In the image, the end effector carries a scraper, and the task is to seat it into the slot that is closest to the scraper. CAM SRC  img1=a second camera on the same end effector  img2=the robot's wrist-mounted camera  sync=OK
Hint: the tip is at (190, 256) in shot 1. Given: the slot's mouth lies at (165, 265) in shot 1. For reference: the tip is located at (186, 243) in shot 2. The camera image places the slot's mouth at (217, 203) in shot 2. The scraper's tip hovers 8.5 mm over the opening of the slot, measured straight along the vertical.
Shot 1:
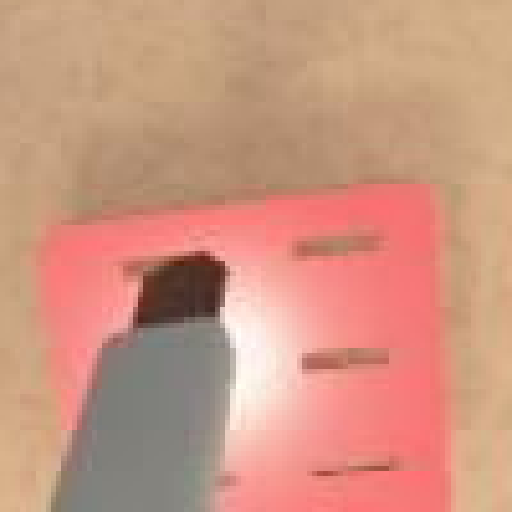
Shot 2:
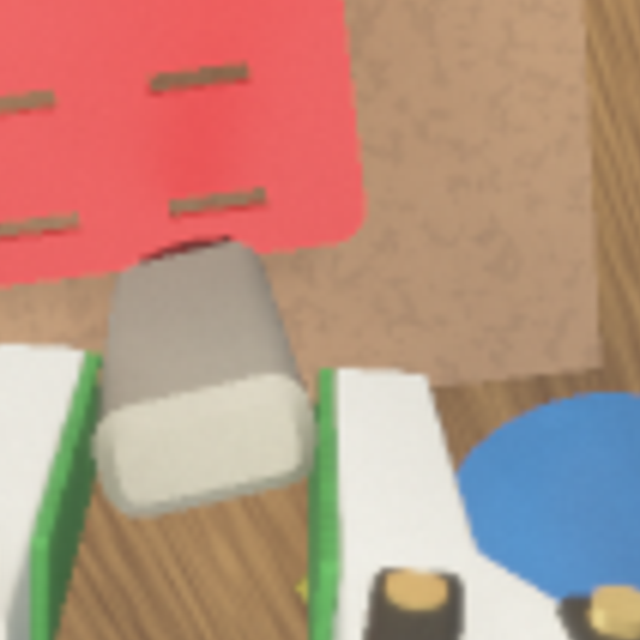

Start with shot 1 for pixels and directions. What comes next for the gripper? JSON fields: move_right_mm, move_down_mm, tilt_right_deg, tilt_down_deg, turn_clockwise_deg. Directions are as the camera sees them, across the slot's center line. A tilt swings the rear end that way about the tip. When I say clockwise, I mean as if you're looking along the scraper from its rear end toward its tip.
{"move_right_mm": -4.9, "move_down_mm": 3.7, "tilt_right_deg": 3, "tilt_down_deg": -12, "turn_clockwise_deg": 4}
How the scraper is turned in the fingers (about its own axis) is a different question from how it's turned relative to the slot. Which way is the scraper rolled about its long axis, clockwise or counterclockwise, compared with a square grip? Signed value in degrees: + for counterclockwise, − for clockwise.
16
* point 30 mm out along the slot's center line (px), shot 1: (154, 306)
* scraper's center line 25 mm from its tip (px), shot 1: (175, 320)
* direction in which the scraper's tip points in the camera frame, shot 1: [0.16, -0.57, 0.80]
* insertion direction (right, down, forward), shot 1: [0.12, -0.39, 0.91]
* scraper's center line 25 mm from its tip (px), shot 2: (189, 274)
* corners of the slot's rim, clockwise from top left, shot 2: (167, 200), (266, 187), (268, 207), (170, 220)
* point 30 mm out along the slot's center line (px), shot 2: (215, 276)
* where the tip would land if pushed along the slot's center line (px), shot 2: (188, 224)
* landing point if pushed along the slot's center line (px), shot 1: (192, 245)
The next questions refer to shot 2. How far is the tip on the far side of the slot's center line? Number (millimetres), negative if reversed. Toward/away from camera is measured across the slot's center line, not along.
4
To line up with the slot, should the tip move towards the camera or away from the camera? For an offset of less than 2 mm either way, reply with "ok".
towards
